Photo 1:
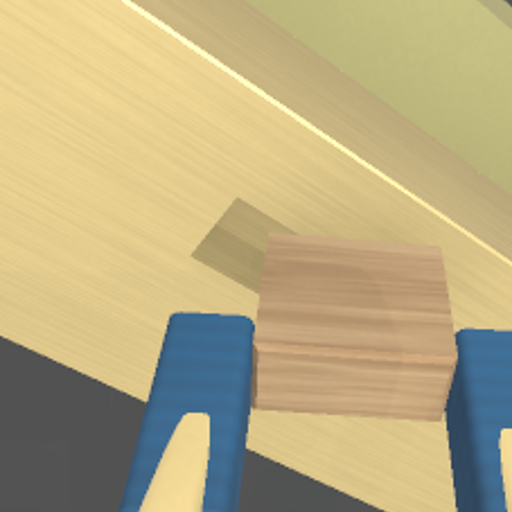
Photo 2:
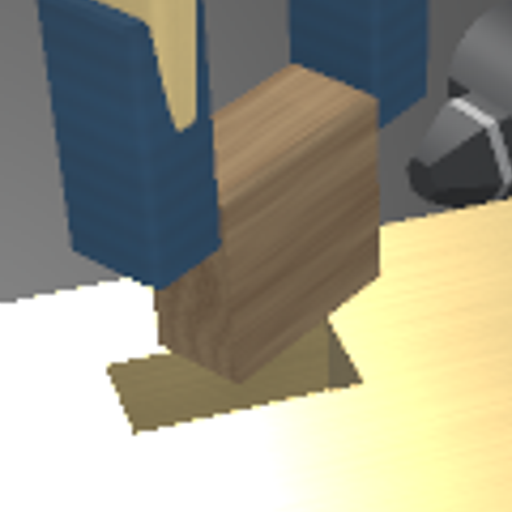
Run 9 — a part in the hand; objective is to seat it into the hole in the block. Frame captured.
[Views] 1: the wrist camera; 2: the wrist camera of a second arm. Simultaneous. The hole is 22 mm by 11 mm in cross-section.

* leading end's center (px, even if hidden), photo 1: (351,269)
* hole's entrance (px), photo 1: (287,270)
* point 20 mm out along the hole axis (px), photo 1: (277,385)
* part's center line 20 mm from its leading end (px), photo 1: (351,384)
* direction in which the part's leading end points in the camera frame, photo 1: [0.00, -0.64, 0.77]
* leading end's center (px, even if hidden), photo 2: (272,314)
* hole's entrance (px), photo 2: (233,374)
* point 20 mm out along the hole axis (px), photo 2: (219,189)
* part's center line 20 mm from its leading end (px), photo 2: (258,130)
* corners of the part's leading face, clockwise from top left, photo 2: (168,349), (303,249), (372,281), (239,384)
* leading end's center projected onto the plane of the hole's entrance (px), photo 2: (273,325)
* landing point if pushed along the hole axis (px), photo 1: (351,262)

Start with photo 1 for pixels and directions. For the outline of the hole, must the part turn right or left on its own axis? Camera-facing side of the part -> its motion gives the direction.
right

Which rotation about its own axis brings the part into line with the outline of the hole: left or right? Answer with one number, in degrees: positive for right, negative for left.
32

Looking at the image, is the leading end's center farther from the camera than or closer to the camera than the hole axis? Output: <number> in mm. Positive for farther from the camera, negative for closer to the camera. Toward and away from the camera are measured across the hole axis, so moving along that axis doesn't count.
-2

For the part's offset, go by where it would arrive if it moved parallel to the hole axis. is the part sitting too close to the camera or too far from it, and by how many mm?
too close to the camera, 2 mm

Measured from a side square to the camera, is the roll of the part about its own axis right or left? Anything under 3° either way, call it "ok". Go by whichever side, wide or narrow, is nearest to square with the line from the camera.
right

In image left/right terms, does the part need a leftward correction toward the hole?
Yes

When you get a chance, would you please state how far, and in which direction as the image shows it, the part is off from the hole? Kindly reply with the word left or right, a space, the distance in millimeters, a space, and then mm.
right 8 mm

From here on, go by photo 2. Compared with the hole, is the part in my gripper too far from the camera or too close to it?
It's too far from the camera.

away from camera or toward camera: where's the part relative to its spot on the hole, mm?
away from camera, 7 mm
